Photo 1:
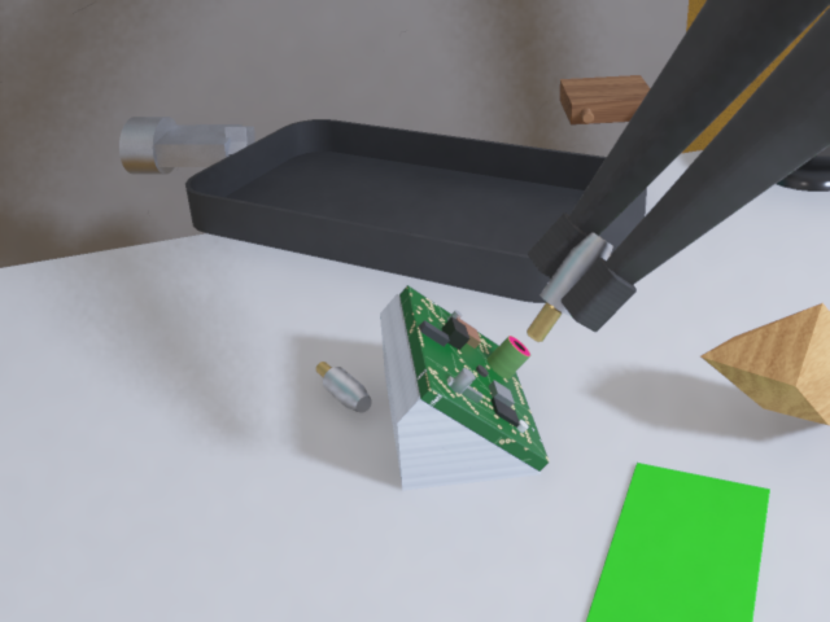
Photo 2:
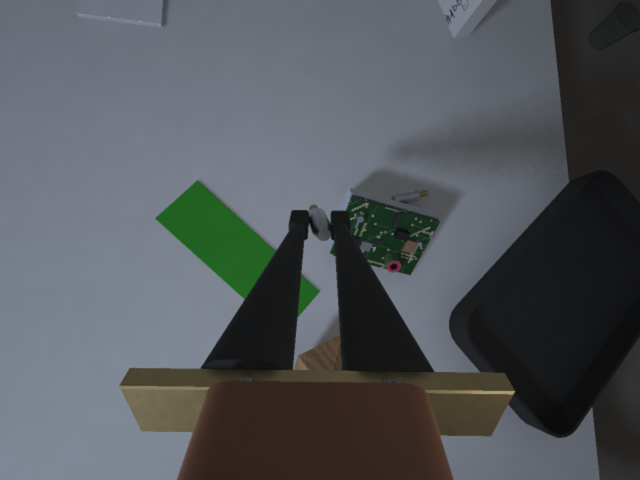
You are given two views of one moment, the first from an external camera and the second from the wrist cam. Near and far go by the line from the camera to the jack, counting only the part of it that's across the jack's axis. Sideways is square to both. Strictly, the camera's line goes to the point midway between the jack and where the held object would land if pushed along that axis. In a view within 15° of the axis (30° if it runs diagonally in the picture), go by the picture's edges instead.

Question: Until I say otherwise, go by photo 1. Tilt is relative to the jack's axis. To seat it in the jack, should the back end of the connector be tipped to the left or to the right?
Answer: right
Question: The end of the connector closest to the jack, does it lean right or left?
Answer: It leans right.
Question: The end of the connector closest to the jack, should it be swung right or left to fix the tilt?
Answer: It should be swung left.
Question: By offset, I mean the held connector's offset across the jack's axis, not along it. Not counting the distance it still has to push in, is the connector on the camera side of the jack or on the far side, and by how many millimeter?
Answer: On the camera side, 88.4 mm.
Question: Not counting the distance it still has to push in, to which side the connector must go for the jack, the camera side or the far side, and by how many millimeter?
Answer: To the far side, 88.4 mm.
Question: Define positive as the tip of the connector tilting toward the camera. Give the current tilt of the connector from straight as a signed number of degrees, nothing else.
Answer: 8
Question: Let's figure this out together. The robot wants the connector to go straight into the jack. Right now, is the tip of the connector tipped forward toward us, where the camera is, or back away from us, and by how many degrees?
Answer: Forward toward us, 8 degrees.
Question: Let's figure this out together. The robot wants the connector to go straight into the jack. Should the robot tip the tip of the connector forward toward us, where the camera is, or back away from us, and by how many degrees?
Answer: Back away from us, 8 degrees.
